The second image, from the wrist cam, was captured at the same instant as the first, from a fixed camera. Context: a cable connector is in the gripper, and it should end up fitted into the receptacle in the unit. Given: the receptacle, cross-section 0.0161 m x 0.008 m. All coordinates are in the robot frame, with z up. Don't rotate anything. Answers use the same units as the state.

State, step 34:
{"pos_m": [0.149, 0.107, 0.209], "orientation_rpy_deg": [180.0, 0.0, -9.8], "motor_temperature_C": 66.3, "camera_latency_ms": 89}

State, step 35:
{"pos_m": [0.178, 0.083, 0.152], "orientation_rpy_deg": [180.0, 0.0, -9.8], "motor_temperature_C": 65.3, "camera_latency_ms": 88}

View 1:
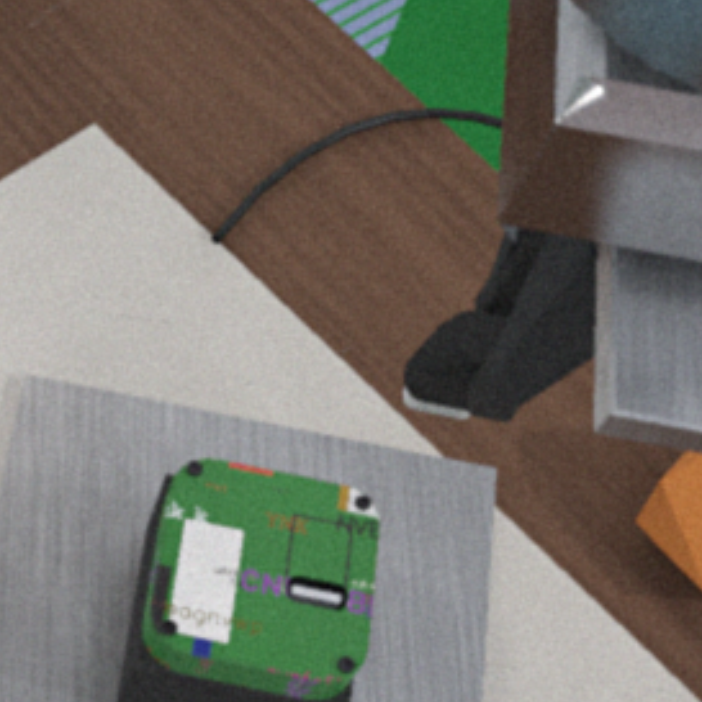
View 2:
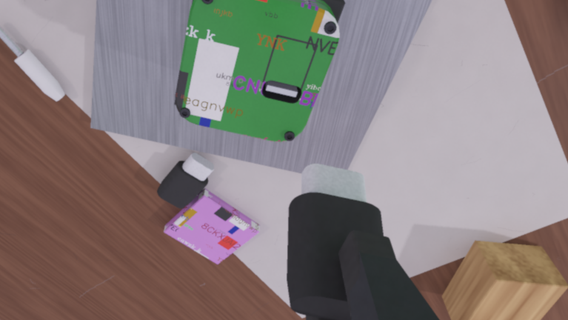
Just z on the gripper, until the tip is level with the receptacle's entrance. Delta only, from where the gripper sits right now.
[0.000, 0.000, -0.073]
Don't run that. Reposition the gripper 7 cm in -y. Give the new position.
[0.178, 0.013, 0.152]
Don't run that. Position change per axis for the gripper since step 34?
[0.029, -0.024, -0.057]
